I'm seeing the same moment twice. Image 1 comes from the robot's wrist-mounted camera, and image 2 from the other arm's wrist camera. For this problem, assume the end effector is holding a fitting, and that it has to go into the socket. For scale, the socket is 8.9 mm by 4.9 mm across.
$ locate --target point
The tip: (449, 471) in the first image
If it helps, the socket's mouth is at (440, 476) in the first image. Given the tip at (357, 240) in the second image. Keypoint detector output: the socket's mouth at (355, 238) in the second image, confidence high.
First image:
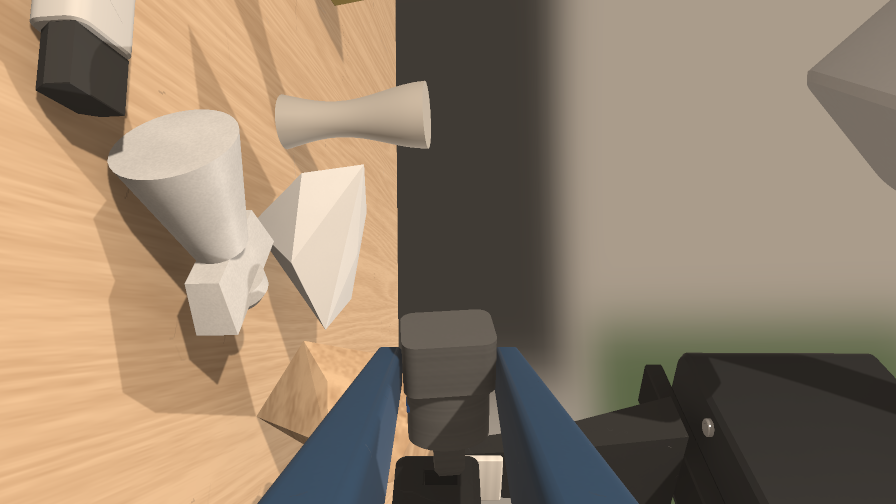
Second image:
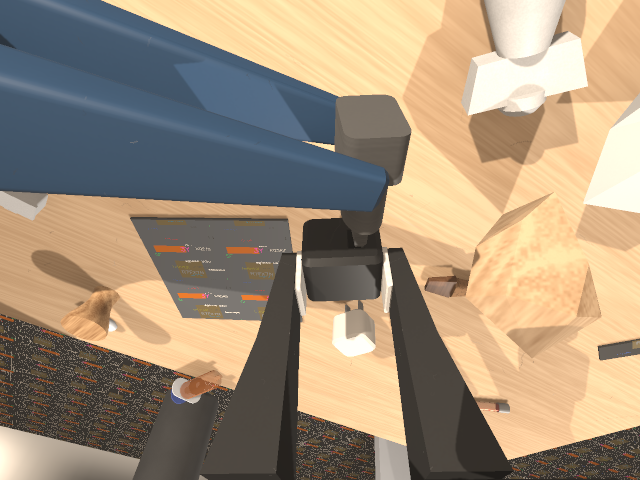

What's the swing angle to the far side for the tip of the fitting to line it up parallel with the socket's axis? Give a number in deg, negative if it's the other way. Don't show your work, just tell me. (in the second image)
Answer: +1

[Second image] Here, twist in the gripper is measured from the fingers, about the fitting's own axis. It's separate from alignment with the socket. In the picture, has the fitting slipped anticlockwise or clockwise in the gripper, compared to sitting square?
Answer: anticlockwise

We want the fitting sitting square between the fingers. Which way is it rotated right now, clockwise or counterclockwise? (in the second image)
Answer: Right now it's rotated counterclockwise, by 5°.

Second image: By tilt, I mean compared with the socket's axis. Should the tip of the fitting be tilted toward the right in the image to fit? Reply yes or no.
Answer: yes

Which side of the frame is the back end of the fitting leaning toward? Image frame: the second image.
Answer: Right

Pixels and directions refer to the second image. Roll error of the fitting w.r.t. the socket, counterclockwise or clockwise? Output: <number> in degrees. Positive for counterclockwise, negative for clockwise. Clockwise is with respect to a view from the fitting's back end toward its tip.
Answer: +5

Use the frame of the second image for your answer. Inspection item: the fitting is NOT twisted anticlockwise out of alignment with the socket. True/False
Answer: False

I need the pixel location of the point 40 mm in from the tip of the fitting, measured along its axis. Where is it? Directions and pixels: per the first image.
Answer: (447, 345)

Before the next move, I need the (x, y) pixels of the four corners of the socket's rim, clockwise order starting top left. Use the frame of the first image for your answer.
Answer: (424, 469), (457, 469), (457, 484), (423, 484)

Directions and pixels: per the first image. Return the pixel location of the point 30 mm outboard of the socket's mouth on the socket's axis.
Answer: (439, 390)

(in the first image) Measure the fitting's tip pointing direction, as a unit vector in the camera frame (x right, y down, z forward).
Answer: [0.01, 0.90, 0.43]

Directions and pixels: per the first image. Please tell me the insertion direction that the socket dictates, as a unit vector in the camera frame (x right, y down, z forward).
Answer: [0.00, 0.87, 0.49]

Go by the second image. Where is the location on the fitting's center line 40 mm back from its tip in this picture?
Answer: (369, 132)

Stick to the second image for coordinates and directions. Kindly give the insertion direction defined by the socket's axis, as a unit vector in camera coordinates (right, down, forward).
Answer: [0.08, 0.69, 0.72]

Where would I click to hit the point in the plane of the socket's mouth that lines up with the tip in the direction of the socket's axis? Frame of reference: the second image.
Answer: (357, 242)

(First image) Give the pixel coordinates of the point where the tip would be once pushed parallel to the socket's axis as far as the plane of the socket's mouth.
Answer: (449, 474)

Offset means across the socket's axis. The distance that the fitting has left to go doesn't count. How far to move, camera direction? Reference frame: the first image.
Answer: 0.8 mm toward the camera.

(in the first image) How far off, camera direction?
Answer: 0.8 mm too far from the camera.
